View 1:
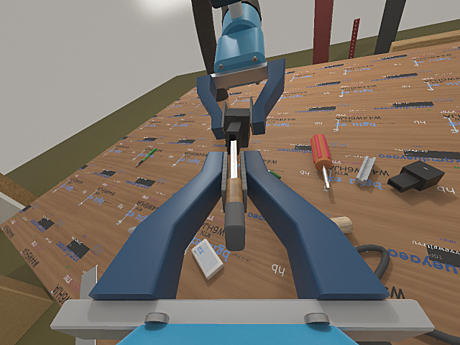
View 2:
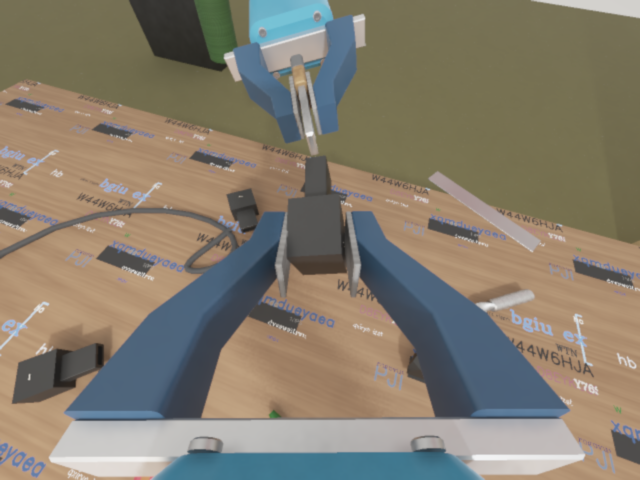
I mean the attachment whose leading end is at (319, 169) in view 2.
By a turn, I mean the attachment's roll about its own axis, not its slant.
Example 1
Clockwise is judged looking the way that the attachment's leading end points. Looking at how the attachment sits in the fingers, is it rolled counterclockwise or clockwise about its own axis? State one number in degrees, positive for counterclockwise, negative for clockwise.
10
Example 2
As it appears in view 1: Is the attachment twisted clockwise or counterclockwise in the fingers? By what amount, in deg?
Clockwise, 10°
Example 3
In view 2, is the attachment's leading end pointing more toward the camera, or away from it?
Away
